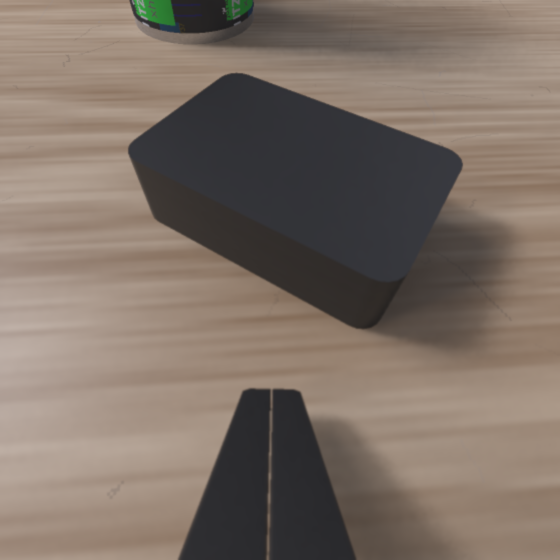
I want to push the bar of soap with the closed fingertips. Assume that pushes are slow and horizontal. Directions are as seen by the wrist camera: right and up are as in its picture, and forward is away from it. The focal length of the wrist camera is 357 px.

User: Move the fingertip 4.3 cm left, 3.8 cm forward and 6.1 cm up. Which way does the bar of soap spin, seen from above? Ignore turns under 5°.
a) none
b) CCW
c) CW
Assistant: c
